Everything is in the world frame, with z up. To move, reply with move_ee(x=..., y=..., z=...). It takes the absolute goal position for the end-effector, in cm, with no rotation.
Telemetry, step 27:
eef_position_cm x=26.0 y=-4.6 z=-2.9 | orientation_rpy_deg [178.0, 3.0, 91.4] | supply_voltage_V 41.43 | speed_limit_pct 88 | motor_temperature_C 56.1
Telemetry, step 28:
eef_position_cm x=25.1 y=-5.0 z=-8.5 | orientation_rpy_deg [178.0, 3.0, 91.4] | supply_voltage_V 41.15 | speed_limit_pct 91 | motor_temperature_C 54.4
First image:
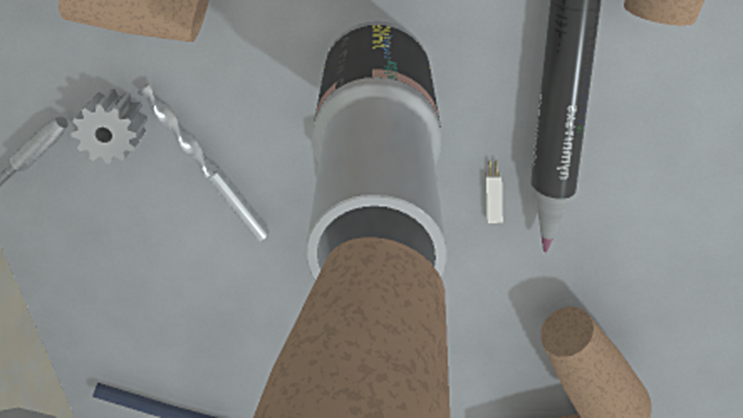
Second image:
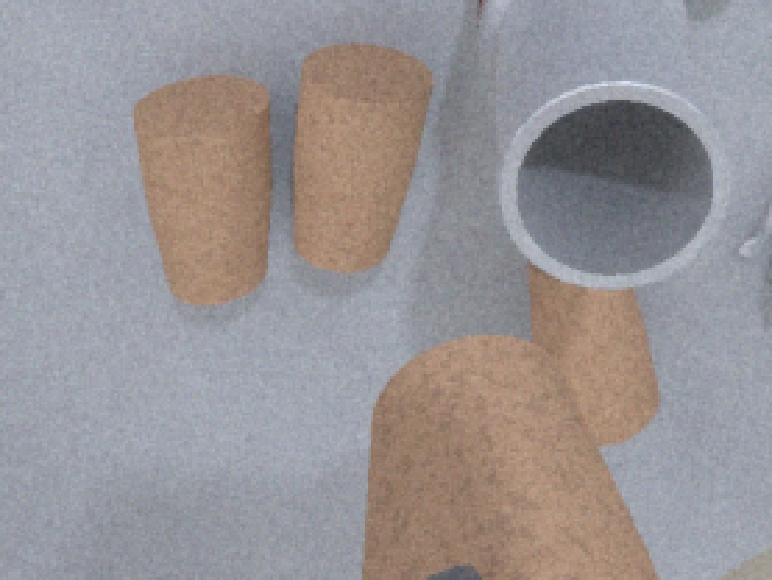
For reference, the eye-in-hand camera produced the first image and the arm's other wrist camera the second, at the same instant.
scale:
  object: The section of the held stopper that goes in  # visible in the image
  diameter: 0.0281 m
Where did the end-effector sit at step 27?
x=26.0 y=-4.6 z=-2.9
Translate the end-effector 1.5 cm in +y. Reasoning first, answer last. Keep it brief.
Now at x=25.1 y=-5.0 z=-8.5
Move by x=0.0 y=1.5 z=0.0
x: 25.1 + 0.0 = 25.1
y: -5.0 + 1.5 = -3.5
z: -8.5 + 0.0 = -8.5
Answer: move_ee(x=25.1, y=-3.5, z=-8.5)
